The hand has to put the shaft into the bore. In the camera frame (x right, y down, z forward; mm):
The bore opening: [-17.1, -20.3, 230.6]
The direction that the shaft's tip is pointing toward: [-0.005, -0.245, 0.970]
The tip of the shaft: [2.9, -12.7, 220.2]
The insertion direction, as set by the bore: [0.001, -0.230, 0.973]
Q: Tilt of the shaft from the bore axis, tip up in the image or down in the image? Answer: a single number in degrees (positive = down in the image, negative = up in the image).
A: -1

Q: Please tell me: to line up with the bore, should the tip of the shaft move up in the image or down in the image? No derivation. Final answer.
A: Up

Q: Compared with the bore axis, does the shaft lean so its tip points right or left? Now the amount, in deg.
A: 0°

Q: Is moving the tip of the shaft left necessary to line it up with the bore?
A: Yes
